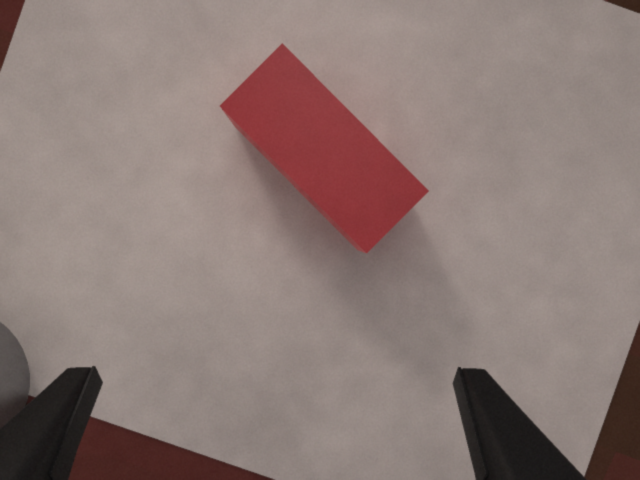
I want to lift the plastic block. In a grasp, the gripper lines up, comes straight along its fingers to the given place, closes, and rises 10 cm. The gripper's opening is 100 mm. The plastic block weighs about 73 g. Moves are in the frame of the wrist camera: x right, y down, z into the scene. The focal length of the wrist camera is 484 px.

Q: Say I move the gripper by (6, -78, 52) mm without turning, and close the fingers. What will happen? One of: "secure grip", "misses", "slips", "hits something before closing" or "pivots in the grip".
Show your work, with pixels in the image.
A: Open fingertips: (175, 136) and (432, 138)
Their height above the table: 17 mm
Way in: clear.
The fingers overlap it by 27 mm from their tips.
Width at the pads: 62 mm
Once gripped, the pads press on it head-on.
Weight: about 73 g
Center of mass: (323, 156)
The pads can hold that.
Answer: secure grip
